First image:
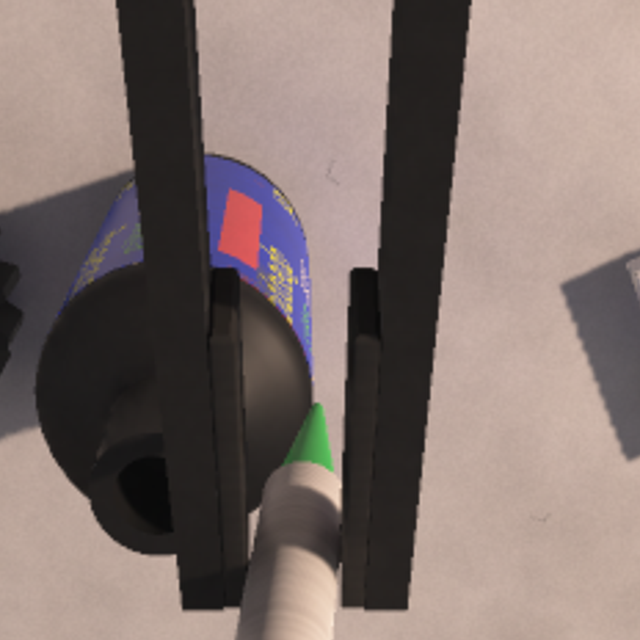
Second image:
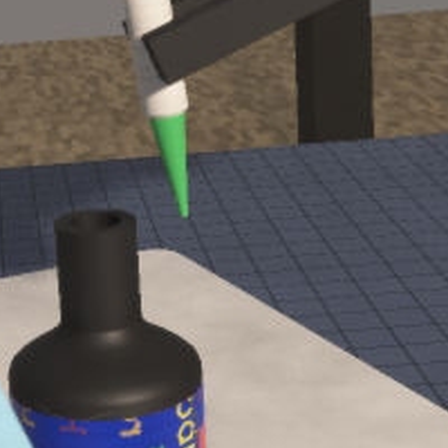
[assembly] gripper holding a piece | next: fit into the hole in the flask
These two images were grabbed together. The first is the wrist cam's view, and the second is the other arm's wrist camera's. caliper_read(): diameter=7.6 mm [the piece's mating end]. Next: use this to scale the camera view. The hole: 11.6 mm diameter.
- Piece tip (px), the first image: (317, 408)
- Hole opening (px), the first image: (155, 496)
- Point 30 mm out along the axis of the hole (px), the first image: (133, 601)
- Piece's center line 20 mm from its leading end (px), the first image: (305, 486)
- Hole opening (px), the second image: (94, 221)
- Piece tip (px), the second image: (184, 215)
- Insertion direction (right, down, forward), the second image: [0.08, 0.97, 0.22]
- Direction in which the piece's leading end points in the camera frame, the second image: [0.19, 0.97, 0.16]
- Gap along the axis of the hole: 5.8 mm
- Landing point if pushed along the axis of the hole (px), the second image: (185, 242)
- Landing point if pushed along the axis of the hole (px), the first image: (316, 392)
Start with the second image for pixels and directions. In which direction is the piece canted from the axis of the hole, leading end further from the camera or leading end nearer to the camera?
Nearer
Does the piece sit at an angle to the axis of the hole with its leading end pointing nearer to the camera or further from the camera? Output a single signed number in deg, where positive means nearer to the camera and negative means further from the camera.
3
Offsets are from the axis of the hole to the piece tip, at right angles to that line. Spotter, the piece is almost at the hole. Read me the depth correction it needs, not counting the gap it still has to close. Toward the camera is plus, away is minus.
-18.2 mm
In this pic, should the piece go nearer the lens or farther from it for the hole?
Farther
